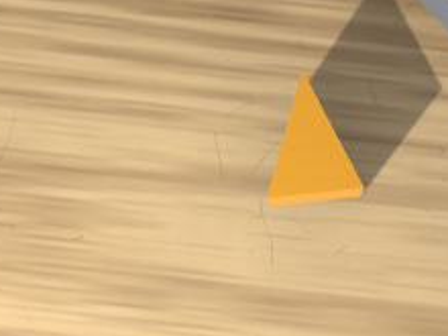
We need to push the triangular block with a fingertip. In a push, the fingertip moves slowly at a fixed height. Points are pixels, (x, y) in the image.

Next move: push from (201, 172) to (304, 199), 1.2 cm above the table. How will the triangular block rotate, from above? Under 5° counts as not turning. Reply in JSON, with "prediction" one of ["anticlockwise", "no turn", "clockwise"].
{"prediction": "anticlockwise"}
